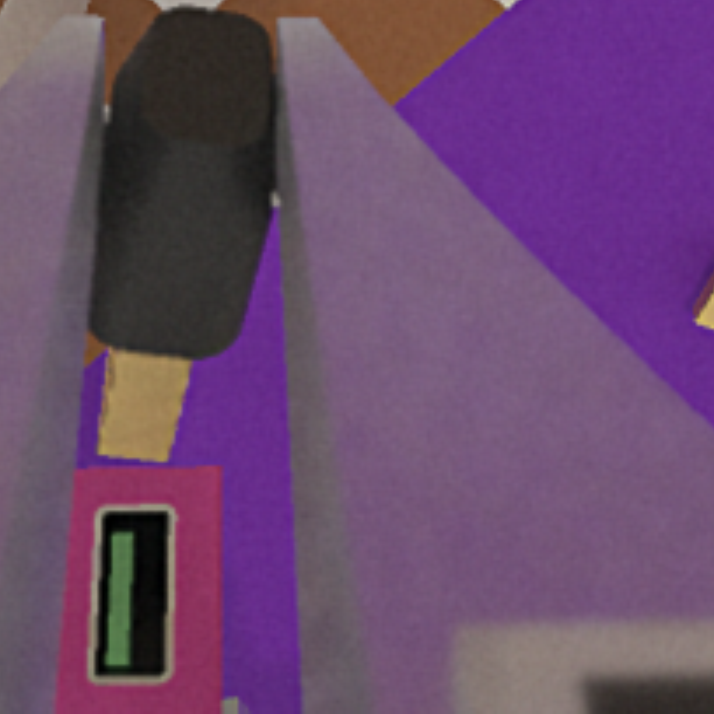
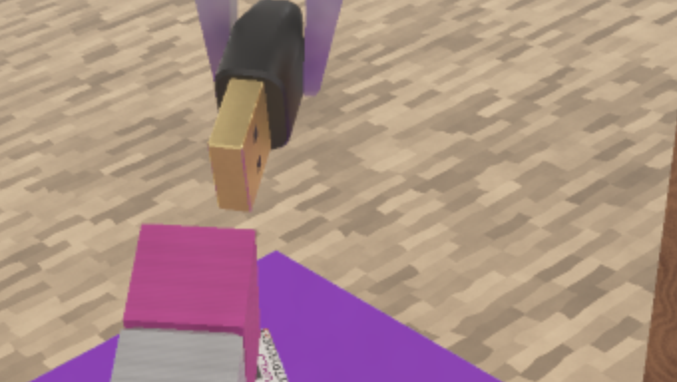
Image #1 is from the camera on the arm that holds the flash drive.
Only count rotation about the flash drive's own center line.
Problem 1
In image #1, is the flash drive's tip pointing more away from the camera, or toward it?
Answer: Away

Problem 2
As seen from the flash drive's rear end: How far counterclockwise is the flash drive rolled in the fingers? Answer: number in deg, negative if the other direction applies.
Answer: -3

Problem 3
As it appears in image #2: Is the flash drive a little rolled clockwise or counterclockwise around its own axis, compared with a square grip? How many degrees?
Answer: Counterclockwise, 3 deg

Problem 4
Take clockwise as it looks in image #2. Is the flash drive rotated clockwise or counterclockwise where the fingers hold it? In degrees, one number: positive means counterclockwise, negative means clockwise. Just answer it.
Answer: +3
